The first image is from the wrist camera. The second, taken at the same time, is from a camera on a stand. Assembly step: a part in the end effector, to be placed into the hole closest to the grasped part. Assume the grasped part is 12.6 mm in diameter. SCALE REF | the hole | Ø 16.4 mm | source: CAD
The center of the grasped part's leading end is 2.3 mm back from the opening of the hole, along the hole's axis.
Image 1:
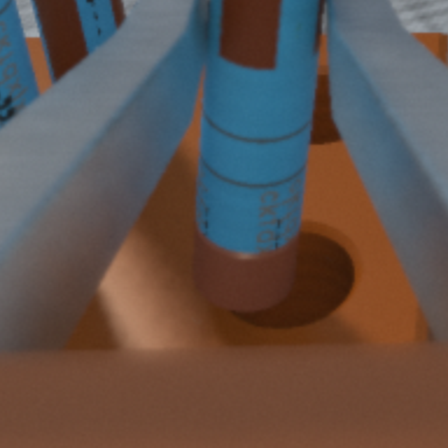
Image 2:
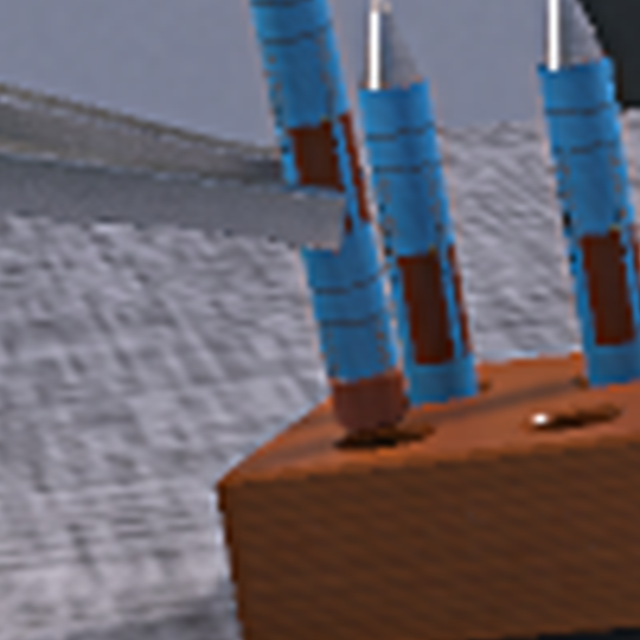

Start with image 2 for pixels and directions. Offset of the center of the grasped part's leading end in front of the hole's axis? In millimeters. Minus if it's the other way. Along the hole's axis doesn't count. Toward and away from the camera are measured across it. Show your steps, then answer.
Image 2: leading end at (373, 419), hole at (386, 437)
Image 1: leading end at (243, 279), hole at (289, 271)
Let g be the gap along the axis, d the offset away from image 2's camera, and s the offset to the right in image 2
s ≈ -1.7 mm
In image 2 it looks 3.4 mm out along the axis: 0.98 g + 0.2 d = 3.4
In image 1 it looks -5.7 mm across the axis (right is positive): -1.0 d - 0.09 s = -5.7
Solving: g = 2.3 mm, d = 5.9 mm
Answer: -5.9

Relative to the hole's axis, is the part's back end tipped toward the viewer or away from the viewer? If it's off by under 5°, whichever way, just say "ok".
toward

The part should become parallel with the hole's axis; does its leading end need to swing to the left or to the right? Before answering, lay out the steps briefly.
Leading end at (373, 419)
50 mm back along its center line: (318, 148)
If it were straight, that would be at (325, 134)
The difference has a component of 8.8 px to the left
At about 5.95 px/mm, that's 8.8 / 5.95 = 1.5 mm
Its back end leans asin(1.5 / 50) = 2° that way, so its leading end points to the right
Answer: left
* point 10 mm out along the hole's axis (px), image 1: (279, 212)
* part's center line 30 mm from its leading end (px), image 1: (259, 82)
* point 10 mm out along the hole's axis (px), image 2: (376, 380)
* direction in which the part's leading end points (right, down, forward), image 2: [0.15, 0.93, 0.33]
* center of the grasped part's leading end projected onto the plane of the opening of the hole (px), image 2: (375, 432)
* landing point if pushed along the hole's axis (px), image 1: (245, 292)
